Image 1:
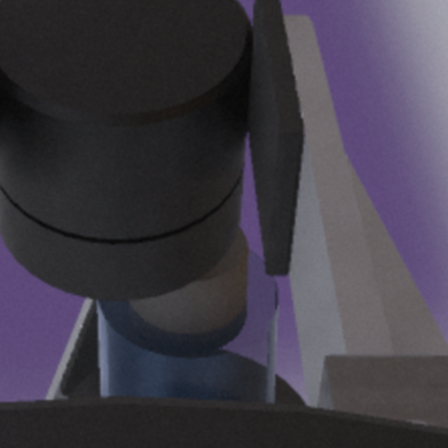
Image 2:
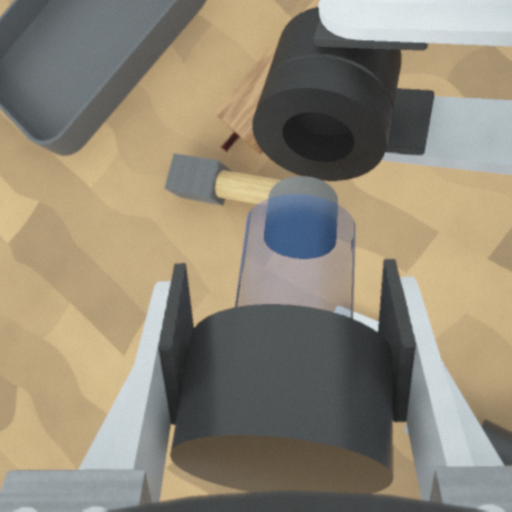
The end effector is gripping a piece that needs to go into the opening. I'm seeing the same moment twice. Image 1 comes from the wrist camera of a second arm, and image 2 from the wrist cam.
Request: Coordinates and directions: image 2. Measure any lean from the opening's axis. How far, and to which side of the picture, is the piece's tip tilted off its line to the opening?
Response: 8° to the left
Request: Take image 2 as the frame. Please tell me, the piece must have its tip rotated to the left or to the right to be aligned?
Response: To the right.
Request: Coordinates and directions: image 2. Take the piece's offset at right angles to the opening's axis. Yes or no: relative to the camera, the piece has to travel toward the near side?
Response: Yes
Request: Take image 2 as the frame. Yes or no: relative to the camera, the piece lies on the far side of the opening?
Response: Yes
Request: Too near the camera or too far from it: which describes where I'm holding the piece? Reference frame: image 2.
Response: Too far from it.
